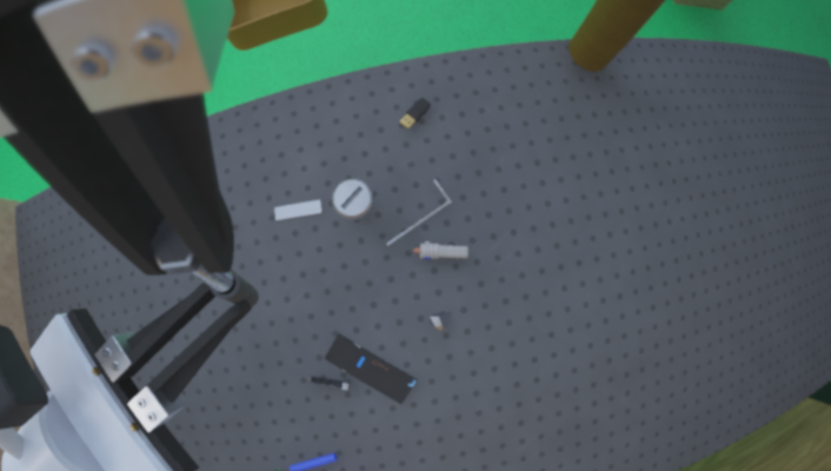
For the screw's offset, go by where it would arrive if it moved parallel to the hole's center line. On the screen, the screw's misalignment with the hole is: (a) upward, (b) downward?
(b) downward
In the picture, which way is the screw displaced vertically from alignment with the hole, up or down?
Down
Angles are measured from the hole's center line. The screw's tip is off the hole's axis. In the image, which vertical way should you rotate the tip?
Up
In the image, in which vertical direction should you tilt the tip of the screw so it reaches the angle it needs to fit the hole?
Up
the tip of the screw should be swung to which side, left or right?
left
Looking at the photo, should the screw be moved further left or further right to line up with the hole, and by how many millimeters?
Further left, 3.7 mm
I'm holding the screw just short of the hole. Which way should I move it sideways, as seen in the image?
Left.
